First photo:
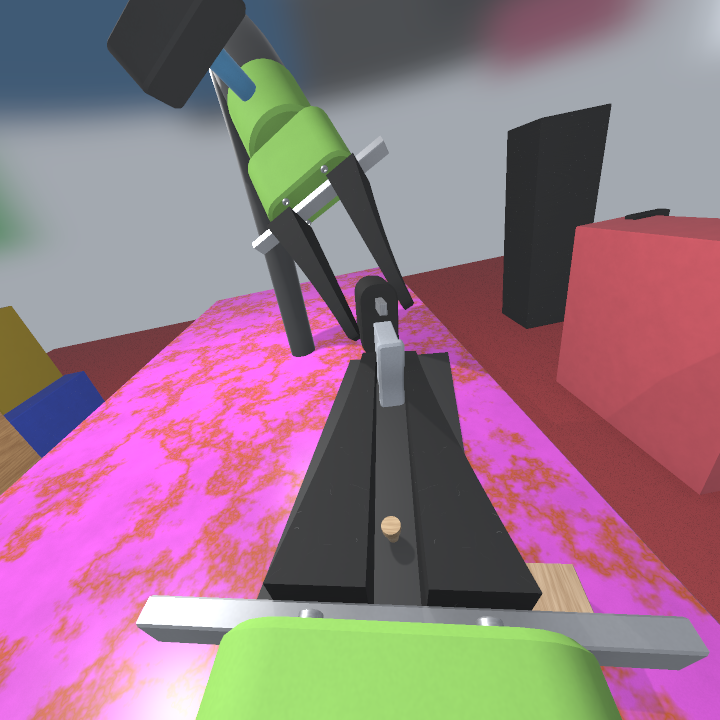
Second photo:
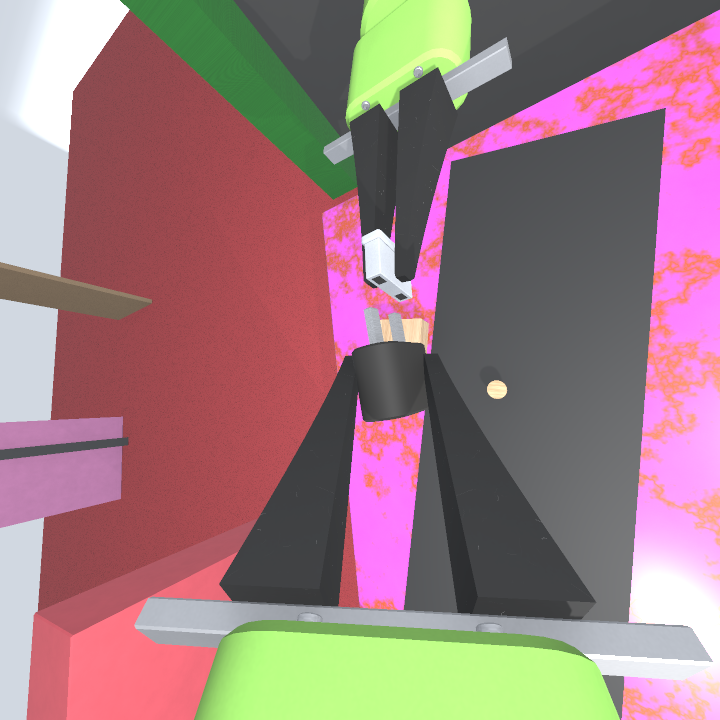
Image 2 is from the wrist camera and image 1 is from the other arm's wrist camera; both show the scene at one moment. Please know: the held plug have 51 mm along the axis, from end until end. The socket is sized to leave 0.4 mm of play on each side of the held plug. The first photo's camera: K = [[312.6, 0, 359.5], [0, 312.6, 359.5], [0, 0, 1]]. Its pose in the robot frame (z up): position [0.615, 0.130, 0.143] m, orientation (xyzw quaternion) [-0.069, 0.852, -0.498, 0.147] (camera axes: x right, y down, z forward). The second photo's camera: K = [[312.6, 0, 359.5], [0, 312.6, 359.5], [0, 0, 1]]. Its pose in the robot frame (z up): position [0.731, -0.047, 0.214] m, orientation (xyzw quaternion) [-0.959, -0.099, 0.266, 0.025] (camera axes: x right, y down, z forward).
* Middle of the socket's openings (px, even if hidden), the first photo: [383, 350]
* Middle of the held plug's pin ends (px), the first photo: [384, 329]
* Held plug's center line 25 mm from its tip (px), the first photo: [377, 318]
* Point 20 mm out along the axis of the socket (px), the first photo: [377, 331]
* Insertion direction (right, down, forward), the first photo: [0.10, 0.56, -0.82]
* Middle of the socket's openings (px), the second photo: [390, 289]
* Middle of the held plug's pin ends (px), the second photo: [383, 311]
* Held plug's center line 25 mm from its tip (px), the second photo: [392, 360]
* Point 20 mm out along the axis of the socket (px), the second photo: [393, 325]
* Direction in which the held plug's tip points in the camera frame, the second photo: [-0.17, -0.98, 0.11]
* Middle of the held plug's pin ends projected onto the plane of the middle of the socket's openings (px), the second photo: [381, 287]
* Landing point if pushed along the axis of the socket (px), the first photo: [388, 342]
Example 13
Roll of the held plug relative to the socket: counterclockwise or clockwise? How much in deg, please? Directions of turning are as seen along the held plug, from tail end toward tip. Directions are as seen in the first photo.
1.7° counterclockwise
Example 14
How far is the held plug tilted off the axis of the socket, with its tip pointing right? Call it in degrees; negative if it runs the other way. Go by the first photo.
3.3
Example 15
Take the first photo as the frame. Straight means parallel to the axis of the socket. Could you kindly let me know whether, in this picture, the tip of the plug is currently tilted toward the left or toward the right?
The tip is tilted toward the right.
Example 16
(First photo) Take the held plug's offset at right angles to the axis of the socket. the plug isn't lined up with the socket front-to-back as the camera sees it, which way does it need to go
back, away from the camera
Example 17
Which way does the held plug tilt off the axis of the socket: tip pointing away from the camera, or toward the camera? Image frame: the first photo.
Toward
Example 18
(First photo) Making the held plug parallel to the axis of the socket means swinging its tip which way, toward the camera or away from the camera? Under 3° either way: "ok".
Away
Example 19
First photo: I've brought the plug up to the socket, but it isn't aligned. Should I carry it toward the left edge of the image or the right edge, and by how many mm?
The left edge, 3.7 mm
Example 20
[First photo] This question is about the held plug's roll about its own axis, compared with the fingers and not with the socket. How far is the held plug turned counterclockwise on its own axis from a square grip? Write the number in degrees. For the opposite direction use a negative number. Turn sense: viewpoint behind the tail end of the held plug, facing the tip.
31.0
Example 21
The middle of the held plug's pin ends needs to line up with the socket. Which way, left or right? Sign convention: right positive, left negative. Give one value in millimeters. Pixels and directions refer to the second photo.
4.5
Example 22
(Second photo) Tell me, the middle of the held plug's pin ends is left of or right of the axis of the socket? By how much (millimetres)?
4.5 mm left
